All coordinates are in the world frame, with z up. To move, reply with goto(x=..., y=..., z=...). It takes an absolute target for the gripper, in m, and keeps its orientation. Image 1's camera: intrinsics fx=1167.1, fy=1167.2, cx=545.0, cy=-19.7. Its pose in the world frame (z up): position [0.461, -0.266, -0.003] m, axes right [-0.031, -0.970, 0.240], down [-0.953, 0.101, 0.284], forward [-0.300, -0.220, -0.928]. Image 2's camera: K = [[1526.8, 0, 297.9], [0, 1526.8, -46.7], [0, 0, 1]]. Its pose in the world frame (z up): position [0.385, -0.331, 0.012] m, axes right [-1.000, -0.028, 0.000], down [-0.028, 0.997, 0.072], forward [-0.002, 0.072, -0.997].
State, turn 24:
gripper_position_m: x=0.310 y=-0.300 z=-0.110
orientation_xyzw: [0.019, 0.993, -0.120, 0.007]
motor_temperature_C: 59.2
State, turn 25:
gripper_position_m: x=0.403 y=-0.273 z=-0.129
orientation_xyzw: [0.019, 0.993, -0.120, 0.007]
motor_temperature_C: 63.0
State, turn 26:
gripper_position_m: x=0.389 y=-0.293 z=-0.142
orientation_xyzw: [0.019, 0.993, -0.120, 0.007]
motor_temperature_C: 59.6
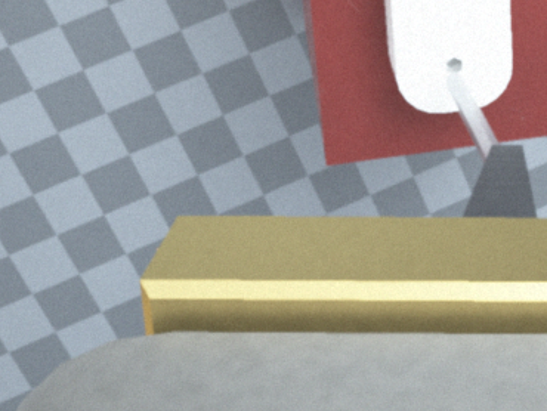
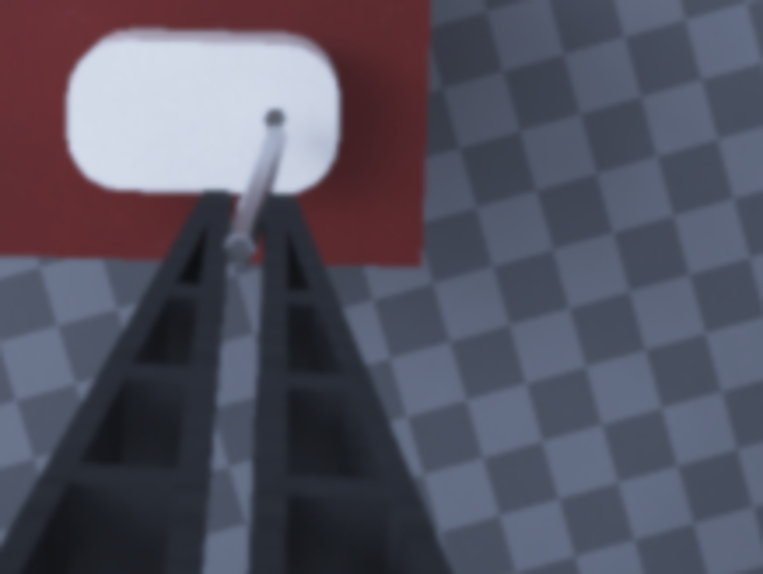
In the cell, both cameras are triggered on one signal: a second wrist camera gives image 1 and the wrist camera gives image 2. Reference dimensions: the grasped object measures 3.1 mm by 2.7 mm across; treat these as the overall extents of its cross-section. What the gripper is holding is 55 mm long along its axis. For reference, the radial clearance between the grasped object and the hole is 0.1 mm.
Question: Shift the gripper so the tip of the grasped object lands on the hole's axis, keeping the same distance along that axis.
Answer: goto(x=0.389, y=-0.294, z=-0.142)
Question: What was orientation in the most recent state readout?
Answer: [0.019, 0.993, -0.120, 0.007]
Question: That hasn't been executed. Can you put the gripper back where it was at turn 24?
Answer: goto(x=0.310, y=-0.300, z=-0.110)
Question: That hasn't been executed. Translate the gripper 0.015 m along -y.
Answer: goto(x=0.389, y=-0.308, z=-0.142)
